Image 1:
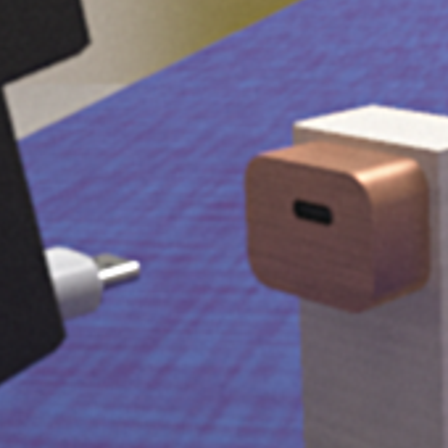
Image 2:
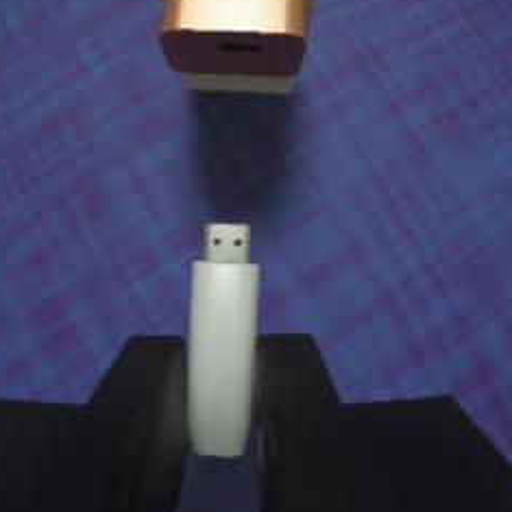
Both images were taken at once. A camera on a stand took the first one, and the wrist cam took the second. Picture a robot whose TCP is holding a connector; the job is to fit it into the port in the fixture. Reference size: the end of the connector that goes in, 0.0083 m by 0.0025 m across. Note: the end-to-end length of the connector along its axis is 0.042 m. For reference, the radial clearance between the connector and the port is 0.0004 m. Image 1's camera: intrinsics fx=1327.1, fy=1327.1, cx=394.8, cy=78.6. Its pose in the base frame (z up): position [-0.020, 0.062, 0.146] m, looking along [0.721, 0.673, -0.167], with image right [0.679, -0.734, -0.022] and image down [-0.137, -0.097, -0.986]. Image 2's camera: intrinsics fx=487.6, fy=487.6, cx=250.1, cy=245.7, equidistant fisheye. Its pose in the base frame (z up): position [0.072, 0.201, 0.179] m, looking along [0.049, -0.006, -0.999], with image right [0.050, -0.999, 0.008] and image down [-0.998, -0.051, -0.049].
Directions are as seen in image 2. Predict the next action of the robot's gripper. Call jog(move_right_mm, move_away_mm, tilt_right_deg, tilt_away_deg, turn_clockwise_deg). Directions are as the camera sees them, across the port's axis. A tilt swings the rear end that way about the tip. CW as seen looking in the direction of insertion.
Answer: jog(0.3, 0.0, 0, 0, 0)
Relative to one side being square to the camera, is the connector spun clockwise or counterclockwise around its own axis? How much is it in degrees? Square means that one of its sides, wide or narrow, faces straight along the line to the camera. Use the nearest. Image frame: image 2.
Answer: counterclockwise, 2°
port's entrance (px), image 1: (312, 212)
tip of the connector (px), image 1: (122, 266)
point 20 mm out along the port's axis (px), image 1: (209, 242)
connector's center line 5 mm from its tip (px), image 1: (90, 275)
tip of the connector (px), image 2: (228, 224)
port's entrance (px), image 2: (240, 47)
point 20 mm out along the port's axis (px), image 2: (234, 145)
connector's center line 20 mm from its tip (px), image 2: (222, 335)
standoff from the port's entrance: 34.6 mm
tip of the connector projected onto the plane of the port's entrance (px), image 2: (239, 47)
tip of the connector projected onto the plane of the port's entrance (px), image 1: (311, 212)
